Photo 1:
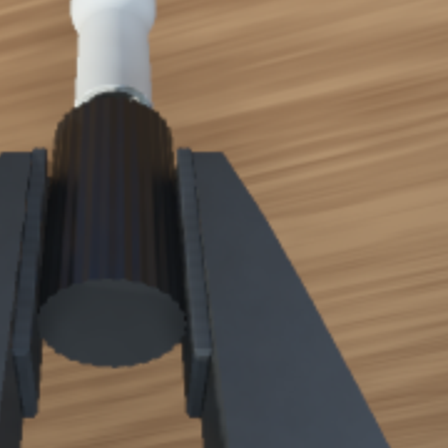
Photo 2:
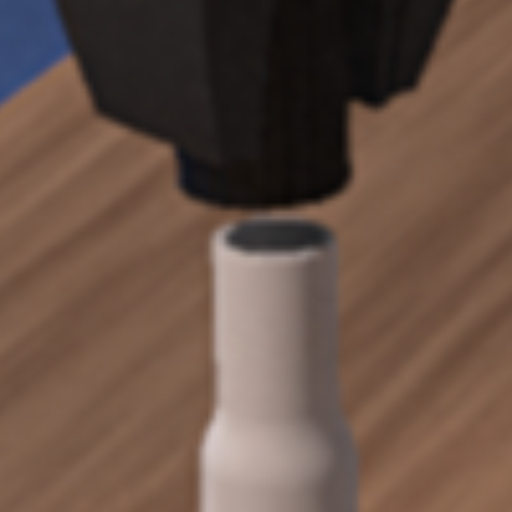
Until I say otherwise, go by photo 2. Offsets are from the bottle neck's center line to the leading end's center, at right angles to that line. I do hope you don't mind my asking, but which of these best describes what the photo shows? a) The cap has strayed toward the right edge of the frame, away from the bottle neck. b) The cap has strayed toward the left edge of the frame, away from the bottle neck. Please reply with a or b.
b

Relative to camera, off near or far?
Far

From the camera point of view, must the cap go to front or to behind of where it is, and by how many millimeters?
To front, 0.7 mm

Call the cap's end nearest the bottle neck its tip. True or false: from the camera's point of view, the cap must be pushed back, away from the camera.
False
